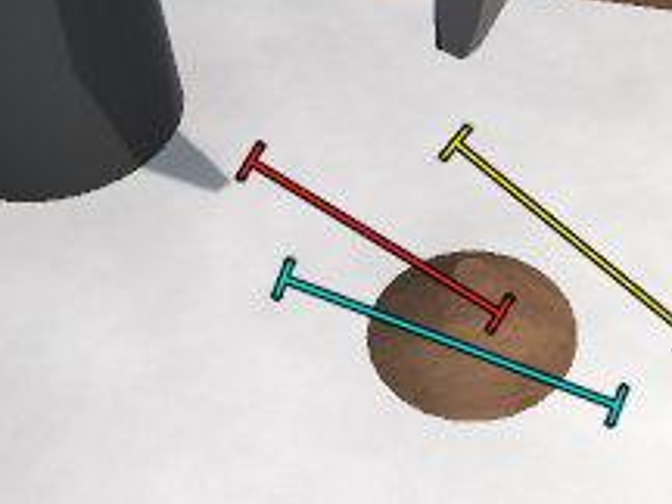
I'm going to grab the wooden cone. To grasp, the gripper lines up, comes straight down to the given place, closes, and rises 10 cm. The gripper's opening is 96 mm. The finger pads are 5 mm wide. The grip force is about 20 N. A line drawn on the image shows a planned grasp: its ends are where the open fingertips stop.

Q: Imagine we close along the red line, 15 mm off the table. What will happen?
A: A finger hits the wooden cone on the way in.
